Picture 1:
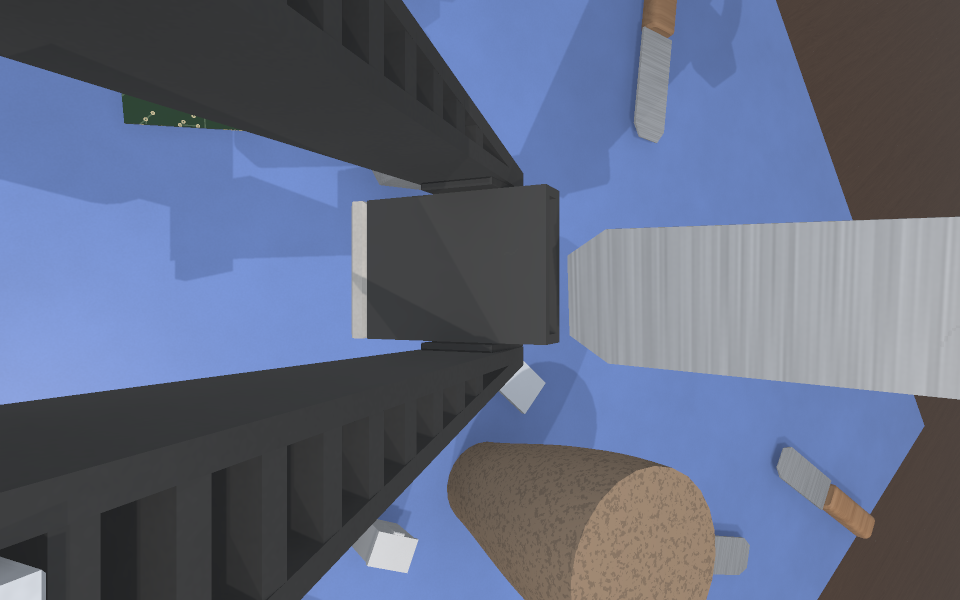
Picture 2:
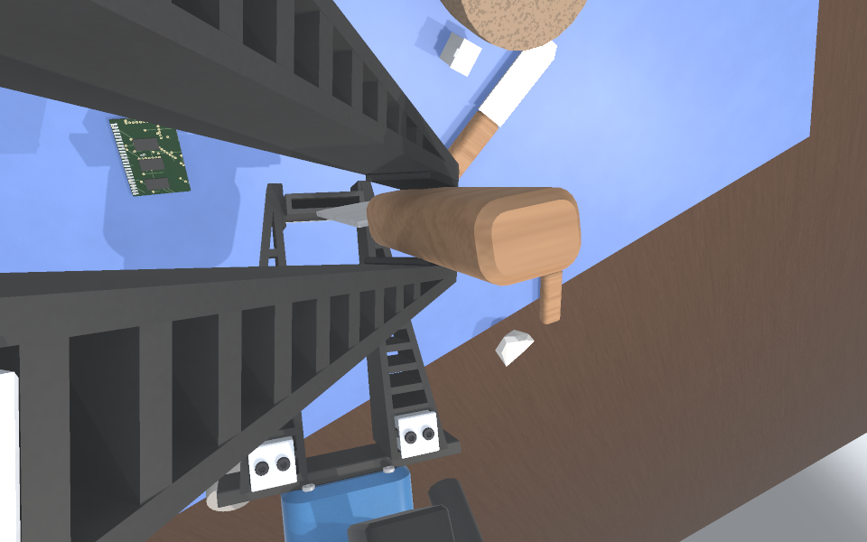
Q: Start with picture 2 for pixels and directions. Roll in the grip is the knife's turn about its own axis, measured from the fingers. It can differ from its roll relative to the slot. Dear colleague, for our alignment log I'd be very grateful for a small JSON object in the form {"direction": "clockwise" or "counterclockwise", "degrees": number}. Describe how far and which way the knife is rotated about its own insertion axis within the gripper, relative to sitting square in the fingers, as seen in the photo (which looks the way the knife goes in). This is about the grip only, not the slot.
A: {"direction": "counterclockwise", "degrees": 13.4}
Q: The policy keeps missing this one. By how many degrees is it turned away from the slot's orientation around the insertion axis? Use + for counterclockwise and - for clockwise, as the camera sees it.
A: 8.0°
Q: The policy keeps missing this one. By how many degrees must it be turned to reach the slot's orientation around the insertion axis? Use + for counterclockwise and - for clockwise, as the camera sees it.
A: -8.0°
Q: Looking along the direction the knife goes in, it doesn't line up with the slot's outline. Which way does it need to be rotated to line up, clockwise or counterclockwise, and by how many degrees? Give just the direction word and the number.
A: clockwise 8.0
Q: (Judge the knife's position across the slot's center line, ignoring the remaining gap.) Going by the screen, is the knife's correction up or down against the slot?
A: The correction is up on the screen.
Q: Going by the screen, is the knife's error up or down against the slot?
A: The error is down on the screen.
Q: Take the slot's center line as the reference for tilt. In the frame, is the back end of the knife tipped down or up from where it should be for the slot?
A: down
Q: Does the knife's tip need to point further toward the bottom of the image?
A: Yes
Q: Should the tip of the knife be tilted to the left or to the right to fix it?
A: The tip should be tilted to the right.
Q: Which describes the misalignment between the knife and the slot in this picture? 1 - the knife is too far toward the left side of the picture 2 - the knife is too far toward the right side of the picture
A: 2
